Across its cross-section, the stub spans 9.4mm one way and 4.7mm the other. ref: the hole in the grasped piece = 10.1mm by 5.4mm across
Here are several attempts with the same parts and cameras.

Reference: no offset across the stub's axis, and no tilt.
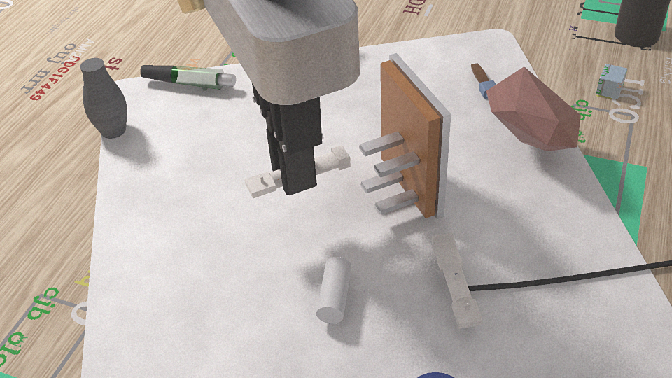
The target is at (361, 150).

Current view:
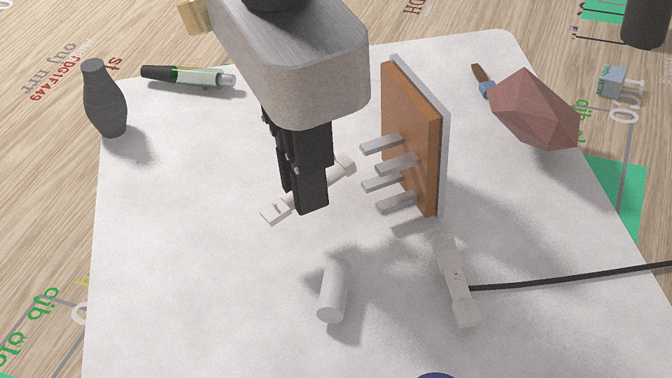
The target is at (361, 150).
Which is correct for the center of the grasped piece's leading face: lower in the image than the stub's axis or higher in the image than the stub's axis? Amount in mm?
lower, 5 mm
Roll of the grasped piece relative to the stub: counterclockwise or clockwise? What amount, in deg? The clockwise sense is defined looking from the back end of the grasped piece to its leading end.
counterclockwise, 1°
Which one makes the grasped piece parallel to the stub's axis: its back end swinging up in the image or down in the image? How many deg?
up, 14°
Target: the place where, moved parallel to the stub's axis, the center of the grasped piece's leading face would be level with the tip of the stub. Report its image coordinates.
(364, 156)

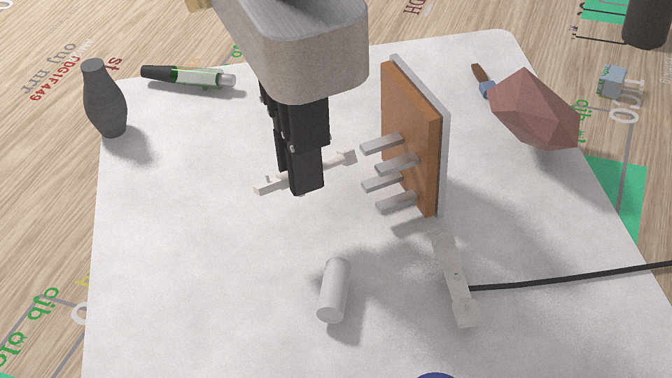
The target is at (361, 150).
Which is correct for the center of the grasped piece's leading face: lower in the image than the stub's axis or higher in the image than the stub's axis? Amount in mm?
lower, 1 mm
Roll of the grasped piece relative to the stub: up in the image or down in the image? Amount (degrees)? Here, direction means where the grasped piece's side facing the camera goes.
up, 31°
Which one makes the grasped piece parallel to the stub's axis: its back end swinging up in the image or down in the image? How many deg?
up, 2°
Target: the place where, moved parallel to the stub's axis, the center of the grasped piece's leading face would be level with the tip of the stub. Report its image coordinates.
(363, 150)

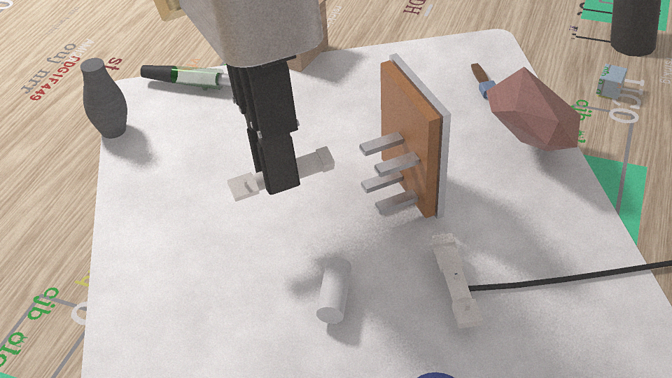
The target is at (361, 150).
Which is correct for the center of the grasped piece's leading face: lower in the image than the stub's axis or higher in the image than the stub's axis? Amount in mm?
higher, 2 mm
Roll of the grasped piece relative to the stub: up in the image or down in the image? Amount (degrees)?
down, 17°
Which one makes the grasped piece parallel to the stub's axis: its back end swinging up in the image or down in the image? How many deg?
0°
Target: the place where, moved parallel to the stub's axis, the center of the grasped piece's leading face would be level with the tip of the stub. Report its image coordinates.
(361, 147)

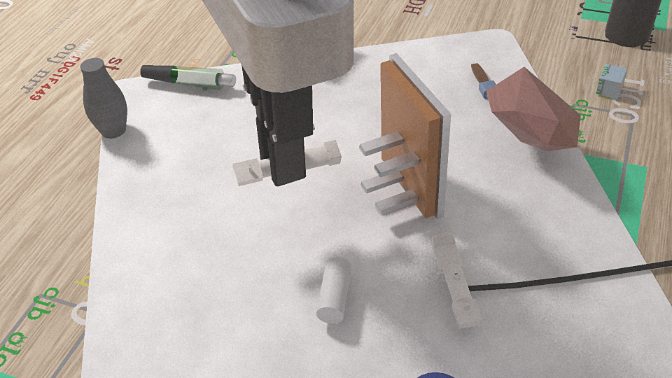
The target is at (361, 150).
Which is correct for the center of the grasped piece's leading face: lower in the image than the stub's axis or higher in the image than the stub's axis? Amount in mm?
higher, 5 mm
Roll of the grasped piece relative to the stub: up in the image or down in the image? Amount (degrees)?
down, 19°
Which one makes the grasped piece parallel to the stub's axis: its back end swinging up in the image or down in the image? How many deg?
down, 6°
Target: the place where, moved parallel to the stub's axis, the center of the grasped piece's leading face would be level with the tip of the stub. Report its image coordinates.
(361, 143)

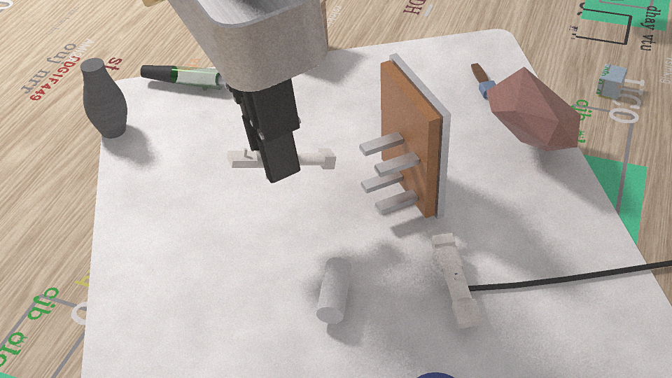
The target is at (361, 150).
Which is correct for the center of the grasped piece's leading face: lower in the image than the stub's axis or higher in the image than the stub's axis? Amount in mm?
higher, 1 mm
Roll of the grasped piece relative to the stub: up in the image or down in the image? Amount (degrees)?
up, 11°
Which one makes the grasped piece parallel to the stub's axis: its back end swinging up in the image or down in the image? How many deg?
down, 17°
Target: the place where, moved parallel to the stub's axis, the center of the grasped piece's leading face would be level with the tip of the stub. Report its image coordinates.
(361, 148)

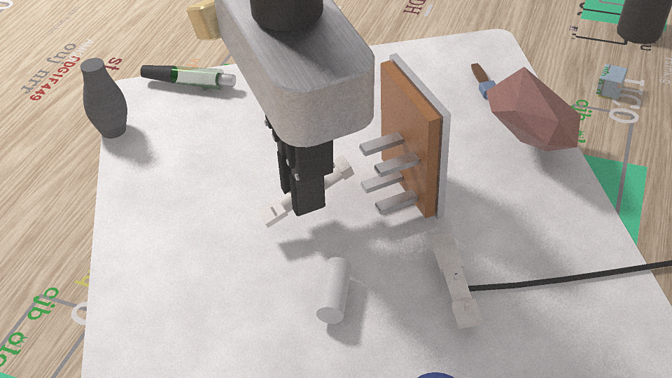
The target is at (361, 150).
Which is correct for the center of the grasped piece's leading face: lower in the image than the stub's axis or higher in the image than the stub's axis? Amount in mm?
lower, 6 mm
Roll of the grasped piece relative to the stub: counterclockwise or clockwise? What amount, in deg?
clockwise, 4°
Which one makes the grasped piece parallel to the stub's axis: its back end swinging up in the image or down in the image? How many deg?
up, 14°
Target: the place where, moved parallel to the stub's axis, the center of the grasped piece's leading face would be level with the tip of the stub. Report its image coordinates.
(359, 160)

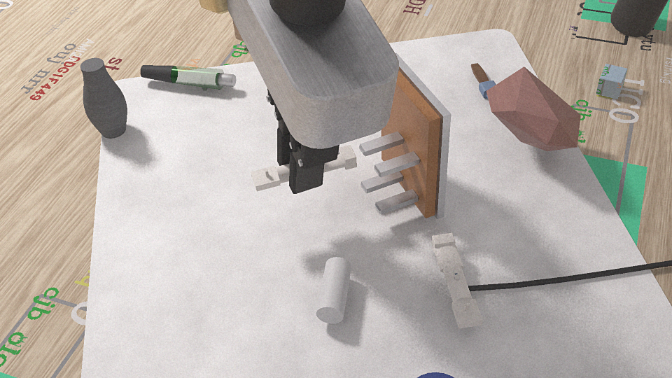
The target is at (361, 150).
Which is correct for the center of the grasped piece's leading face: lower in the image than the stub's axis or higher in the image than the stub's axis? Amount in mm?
lower, 2 mm
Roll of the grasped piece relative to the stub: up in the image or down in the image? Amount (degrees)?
down, 2°
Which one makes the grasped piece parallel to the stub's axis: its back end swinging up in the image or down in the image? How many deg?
down, 4°
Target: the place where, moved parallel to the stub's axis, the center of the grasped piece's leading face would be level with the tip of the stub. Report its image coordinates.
(361, 153)
